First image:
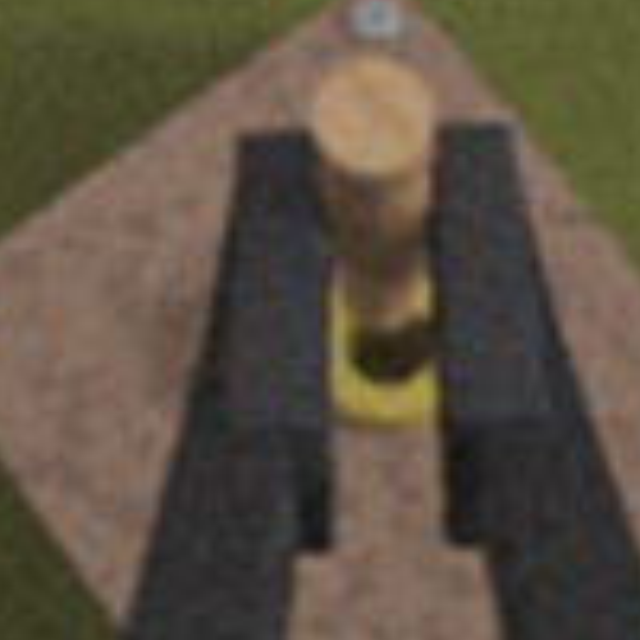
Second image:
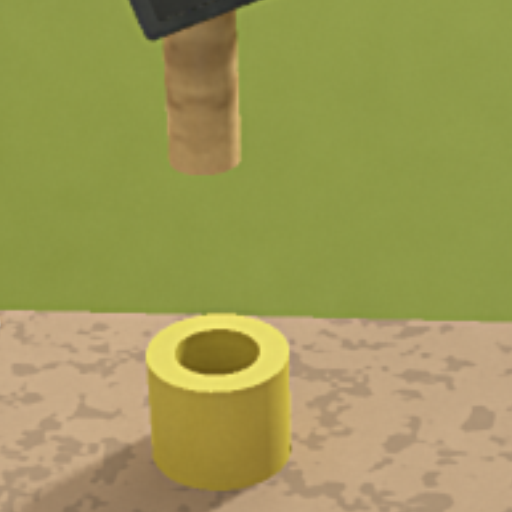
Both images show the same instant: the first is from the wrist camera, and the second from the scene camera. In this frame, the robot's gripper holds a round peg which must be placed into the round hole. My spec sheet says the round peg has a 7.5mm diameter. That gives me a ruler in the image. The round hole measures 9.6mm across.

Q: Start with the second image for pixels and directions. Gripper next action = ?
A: It's lined up and straight, so guide it straight in.
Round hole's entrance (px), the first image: [388, 343]
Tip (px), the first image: [379, 290]
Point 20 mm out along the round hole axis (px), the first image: [387, 301]
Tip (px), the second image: [204, 158]
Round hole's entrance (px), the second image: [217, 351]
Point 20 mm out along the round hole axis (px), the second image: [210, 194]
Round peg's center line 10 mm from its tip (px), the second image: [201, 71]
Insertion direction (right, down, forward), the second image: [0.08, 0.84, 0.54]
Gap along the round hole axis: 24.5 mm
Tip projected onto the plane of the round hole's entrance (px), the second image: [213, 354]
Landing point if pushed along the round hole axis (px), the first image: [382, 343]
